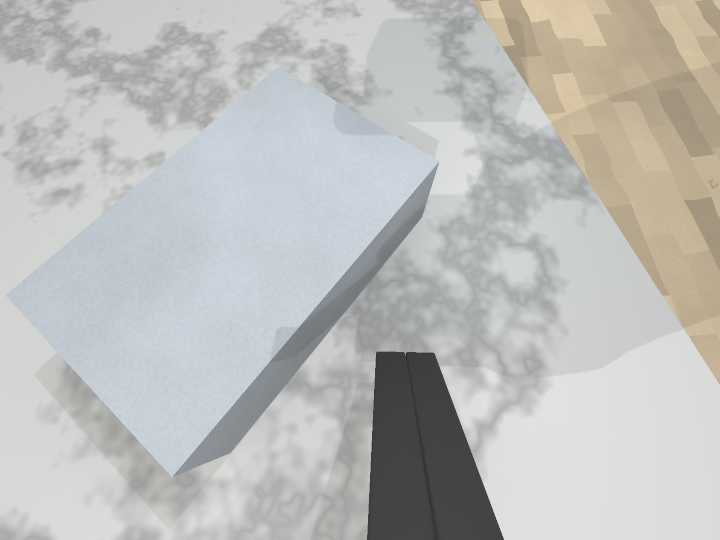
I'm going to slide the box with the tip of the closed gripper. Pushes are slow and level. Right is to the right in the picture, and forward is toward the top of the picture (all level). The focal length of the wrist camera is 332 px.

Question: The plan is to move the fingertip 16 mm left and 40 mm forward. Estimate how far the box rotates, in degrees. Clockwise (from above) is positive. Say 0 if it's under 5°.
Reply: -22

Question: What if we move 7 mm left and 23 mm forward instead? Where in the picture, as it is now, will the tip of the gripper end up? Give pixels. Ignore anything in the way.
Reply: [376, 286]

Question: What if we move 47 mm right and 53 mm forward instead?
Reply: [543, 197]
